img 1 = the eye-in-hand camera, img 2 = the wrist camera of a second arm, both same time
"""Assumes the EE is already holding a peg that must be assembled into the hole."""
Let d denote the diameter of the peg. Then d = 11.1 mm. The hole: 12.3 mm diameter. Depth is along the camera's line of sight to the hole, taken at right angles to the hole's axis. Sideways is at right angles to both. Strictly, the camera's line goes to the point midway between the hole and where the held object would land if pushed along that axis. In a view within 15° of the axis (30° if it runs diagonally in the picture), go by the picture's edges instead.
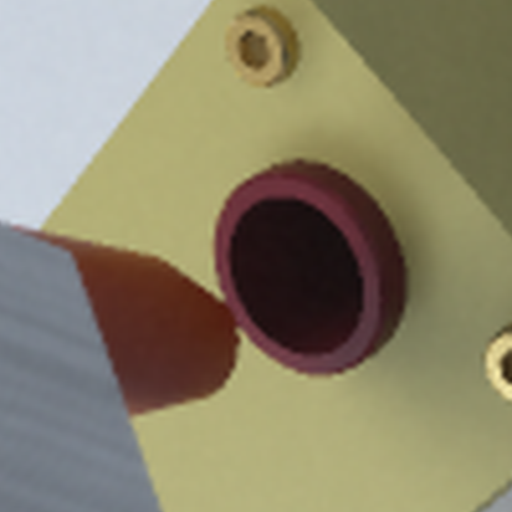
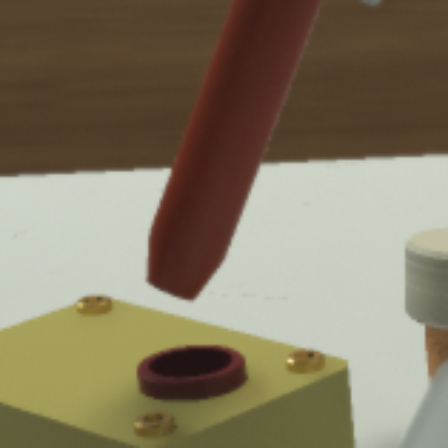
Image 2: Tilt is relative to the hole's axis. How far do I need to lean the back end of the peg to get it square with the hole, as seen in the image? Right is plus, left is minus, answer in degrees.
-27°
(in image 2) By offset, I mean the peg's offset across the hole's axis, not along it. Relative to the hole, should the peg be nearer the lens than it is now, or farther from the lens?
Nearer
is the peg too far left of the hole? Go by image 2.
yes
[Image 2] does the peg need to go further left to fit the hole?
no
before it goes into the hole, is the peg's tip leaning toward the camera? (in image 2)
yes
